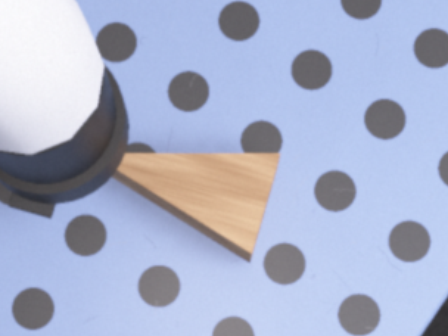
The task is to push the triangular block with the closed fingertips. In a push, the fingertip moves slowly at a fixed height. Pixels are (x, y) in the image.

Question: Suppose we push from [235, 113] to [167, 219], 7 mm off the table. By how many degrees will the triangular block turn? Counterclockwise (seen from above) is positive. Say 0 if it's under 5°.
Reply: 40
